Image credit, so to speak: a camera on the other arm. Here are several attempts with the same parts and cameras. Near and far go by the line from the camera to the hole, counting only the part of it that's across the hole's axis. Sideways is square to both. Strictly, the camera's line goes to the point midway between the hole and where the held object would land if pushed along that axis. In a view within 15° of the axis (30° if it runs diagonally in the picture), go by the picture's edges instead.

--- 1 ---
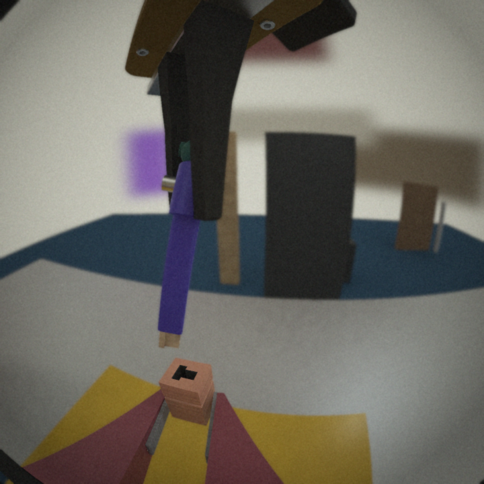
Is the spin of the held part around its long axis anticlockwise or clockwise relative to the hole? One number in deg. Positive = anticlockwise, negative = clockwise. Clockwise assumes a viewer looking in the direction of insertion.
+20
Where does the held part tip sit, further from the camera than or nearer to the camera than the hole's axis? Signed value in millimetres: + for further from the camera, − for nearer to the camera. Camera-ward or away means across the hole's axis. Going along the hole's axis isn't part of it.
+2
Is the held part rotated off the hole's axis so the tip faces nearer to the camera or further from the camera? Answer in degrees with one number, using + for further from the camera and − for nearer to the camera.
-6
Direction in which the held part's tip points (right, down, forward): [-0.18, 0.98, -0.04]
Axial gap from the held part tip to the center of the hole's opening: 13 mm

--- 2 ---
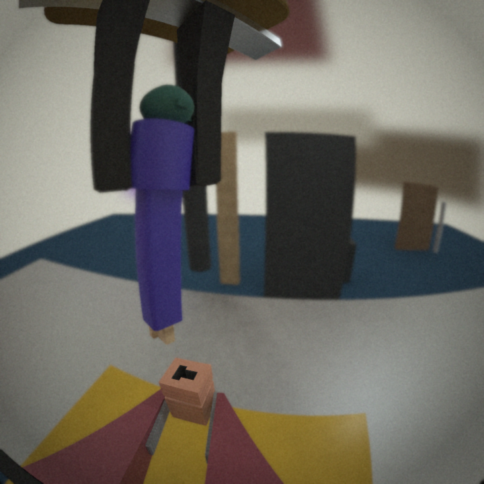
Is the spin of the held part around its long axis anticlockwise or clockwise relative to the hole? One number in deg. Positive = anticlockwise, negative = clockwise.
-29
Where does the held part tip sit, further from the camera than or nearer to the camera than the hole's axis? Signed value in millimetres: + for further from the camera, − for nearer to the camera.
-3
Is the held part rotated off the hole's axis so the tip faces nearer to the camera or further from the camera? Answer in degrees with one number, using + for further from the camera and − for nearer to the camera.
+4
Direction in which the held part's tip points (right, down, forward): [-0.08, 0.98, 0.20]
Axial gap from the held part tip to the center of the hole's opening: 19 mm

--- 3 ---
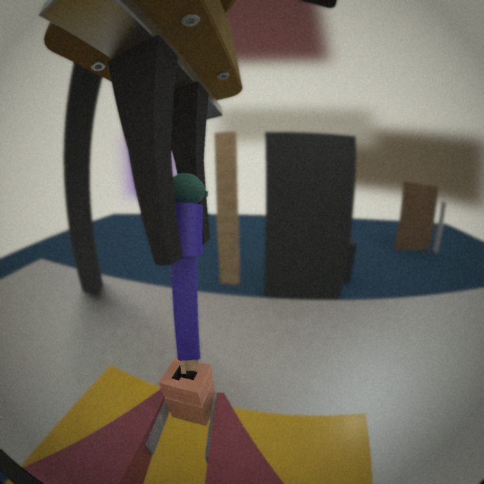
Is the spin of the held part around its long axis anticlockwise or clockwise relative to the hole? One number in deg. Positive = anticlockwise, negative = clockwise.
+29
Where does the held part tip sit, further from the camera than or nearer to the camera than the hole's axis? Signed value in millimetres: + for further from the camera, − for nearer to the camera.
+2
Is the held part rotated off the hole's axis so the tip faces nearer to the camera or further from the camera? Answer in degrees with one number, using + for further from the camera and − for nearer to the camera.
-9
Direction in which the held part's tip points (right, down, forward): [-0.01, 1.00, -0.01]
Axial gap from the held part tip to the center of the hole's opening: 1 mm
